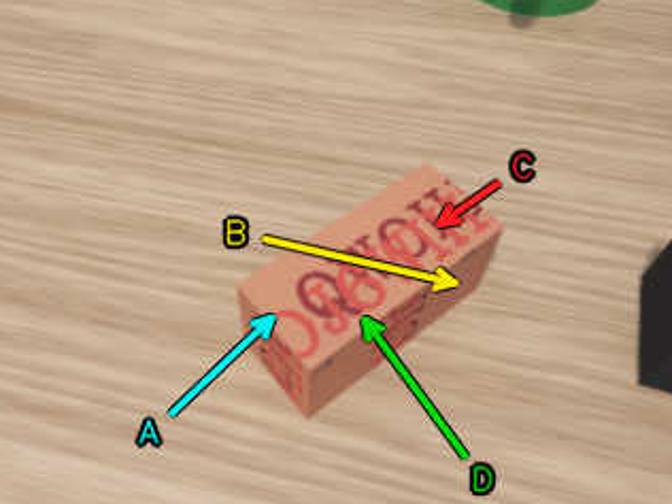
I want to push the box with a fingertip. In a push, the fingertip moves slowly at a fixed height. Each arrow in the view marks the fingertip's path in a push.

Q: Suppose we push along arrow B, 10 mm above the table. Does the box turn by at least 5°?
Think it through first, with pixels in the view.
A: The push goes from [264, 239] to [454, 282].
In the view, it goes mostly right.
The center of mass is at [368, 287]. Projected to the push's height, it's at [366, 299].
The push's line passes above the center of mass.
Pushing right, above the center of mass, turns it clockwise.
Answer: Yes
